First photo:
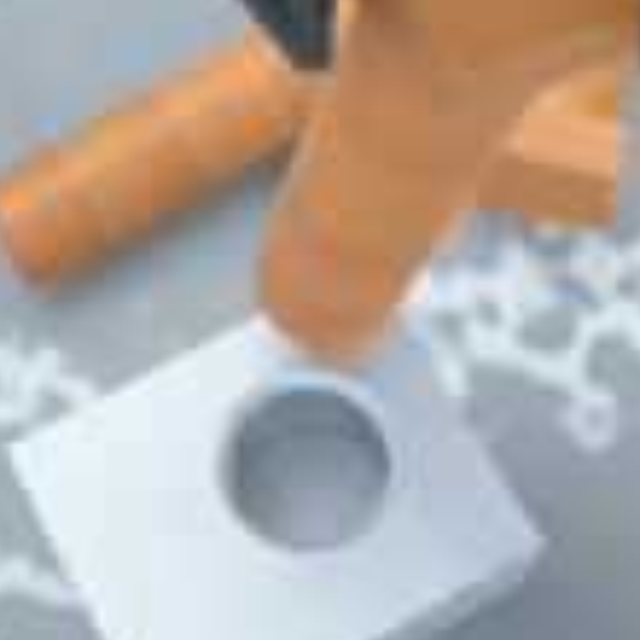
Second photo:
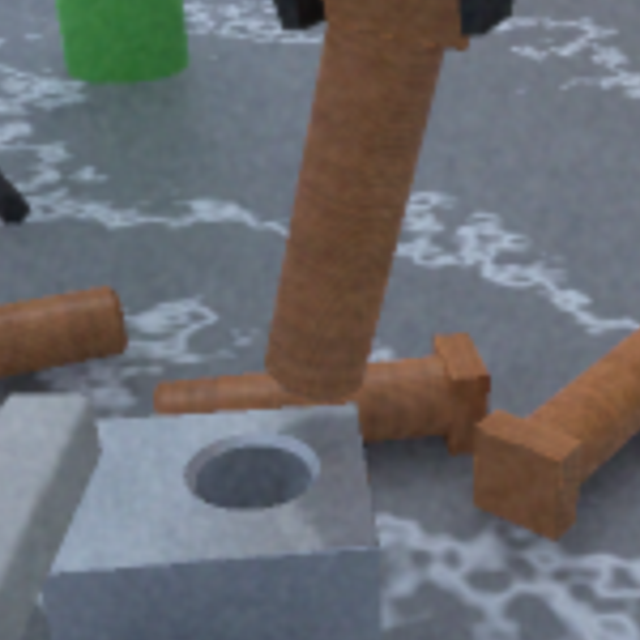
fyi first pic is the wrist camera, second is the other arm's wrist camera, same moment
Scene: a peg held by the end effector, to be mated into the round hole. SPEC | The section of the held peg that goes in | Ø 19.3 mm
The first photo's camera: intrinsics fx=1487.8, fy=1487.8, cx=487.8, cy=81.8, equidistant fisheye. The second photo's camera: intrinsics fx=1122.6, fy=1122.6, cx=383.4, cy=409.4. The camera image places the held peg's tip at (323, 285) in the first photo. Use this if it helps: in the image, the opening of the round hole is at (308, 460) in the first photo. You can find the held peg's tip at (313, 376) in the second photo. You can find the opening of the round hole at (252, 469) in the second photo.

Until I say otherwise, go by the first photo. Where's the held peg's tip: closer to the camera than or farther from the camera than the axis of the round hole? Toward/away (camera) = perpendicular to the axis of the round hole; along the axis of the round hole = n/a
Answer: Farther

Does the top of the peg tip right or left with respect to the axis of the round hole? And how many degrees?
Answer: Right, 13.1°

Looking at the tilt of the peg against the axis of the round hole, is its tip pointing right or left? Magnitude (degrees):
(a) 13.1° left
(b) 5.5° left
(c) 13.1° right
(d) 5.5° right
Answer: a
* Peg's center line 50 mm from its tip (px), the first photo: (420, 98)
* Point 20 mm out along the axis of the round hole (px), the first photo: (300, 422)
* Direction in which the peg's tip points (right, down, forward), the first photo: [-0.29, 0.49, 0.82]
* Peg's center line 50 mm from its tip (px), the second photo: (366, 130)
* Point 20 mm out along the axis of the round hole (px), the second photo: (244, 374)
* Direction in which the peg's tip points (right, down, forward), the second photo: [-0.21, 0.81, 0.55]
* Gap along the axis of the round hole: 8.7 mm
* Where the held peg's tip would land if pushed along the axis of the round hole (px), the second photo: (314, 414)
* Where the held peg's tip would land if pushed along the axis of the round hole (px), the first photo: (325, 307)

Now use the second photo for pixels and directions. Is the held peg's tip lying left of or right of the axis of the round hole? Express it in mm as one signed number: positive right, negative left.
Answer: 12.4

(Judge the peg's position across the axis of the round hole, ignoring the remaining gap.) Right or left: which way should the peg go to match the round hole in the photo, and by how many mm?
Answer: Left, 12.4 mm
